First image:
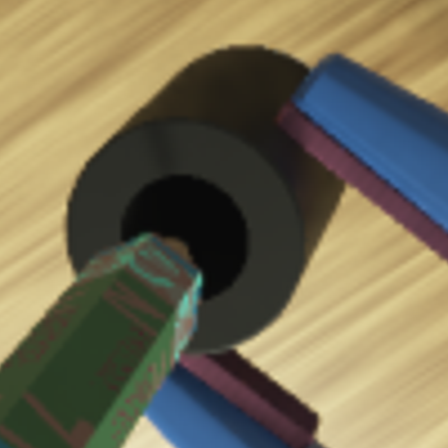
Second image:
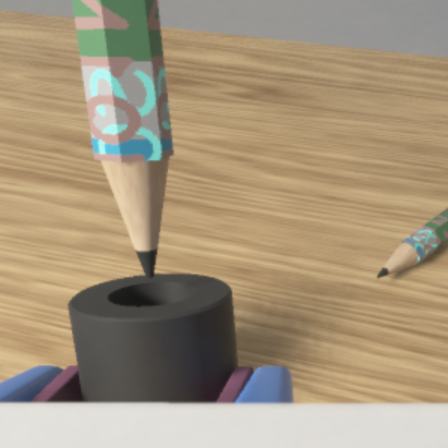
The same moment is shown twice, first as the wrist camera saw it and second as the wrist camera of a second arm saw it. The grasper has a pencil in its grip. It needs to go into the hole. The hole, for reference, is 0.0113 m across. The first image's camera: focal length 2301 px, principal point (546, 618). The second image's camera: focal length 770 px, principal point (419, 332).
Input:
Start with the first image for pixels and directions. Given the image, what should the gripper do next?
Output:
It's lined up and straight, so push it straight in.
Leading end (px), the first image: (180, 245)
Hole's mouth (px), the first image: (184, 239)
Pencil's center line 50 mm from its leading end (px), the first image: (51, 420)
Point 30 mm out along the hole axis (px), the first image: (117, 331)
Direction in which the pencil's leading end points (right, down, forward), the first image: [0.02, -0.38, 0.92]
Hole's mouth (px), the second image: (152, 293)
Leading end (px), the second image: (150, 277)
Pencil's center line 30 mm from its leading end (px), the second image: (120, 36)
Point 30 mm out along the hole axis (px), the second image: (122, 56)
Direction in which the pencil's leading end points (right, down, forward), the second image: [0.00, 0.94, 0.35]
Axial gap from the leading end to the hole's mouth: 2.3 mm
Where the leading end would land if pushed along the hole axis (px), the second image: (152, 293)
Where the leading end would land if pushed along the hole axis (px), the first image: (184, 239)
